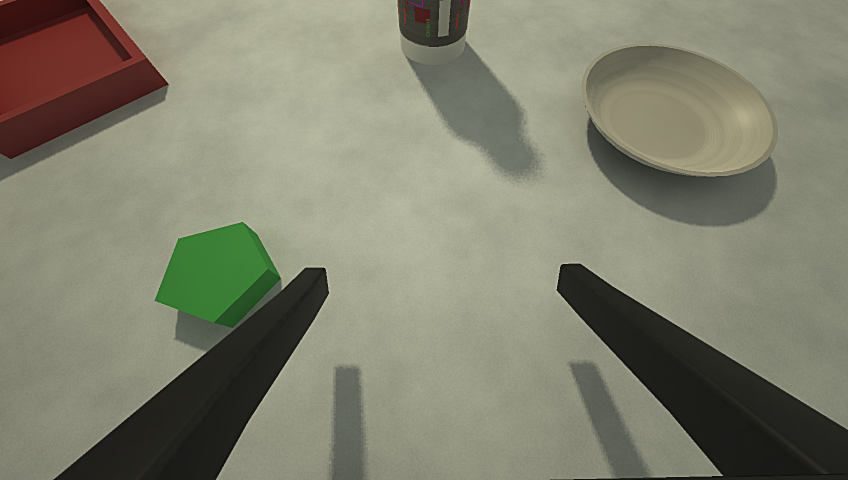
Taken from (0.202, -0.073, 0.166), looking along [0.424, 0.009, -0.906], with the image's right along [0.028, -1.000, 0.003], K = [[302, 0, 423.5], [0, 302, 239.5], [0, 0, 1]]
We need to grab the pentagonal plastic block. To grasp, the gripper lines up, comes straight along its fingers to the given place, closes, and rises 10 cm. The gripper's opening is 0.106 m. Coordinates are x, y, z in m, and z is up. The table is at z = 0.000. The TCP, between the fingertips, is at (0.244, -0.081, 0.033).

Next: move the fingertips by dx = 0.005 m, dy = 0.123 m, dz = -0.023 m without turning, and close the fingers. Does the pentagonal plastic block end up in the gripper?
Yes.

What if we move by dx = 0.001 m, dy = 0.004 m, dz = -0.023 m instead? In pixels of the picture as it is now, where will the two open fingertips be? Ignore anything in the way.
(331, 291) and (532, 288)
